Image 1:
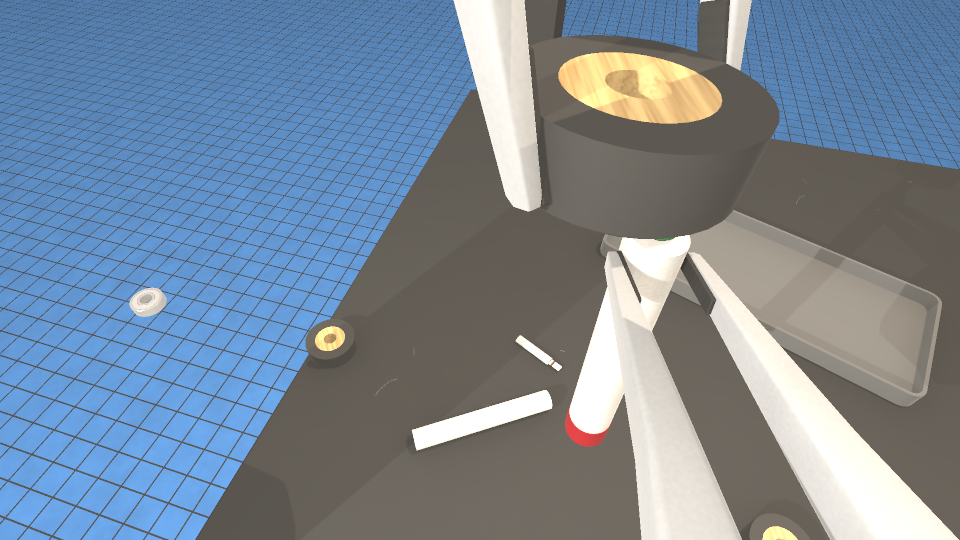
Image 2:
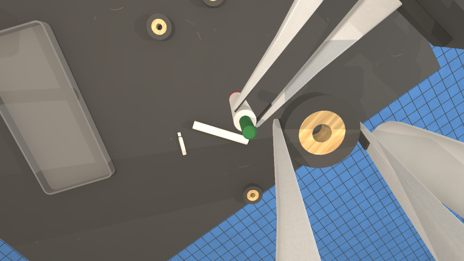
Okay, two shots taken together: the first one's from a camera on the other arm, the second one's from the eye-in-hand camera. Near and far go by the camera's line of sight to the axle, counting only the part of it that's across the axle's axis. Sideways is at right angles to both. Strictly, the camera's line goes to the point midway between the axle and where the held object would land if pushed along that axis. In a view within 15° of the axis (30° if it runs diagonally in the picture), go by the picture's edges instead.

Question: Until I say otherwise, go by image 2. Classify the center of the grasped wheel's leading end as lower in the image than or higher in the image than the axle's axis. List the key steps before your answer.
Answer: Leading end at (313,126), axle at (249,133)
Gap along the axis ≈ 6.4 mm
Pushed straight on, it lands at (308,122)
Its miss has a component of 9.8 px toward the top of the picture
Scale that way ≈ 1.79 px/mm
Offset = 9.8 / 1.79 = 5.5 mm
Final answer: Higher

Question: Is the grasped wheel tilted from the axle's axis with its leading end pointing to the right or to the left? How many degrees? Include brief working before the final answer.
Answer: Leading end at (313,126)
10 mm back along its center line: (320,131)
If it were straight, that would be at (320,131)
The difference has a component of 0.9 px to the left
At about 2.08 px/mm, that's 0.9 / 2.08 = 0.4 mm
Its back end leans asin(0.4 / 10) = 2° that way, so its leading end points to the right
Final answer: Right, 2°

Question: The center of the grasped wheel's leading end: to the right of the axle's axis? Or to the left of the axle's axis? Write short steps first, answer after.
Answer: Leading end at (313,126), axle at (249,133)
Gap along the axis ≈ 6.4 mm
Pushed straight on, it lands at (308,122)
Its miss has a component of 58.3 px to the right
Scale that way ≈ 1.84 px/mm
Offset = 58.3 / 1.84 = 31.7 mm
Final answer: Right
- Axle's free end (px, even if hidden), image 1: (698,126)
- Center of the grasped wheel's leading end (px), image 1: (614,165)
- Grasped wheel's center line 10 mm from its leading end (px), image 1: (633,102)
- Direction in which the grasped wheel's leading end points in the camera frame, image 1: [-0.06, 0.71, 0.70]
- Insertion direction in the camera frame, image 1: [-0.02, 0.70, 0.72]
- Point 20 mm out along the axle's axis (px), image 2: (254,146)
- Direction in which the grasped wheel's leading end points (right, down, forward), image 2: [0.00, -0.28, 0.96]
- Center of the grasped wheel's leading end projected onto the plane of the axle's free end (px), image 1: (605,199)
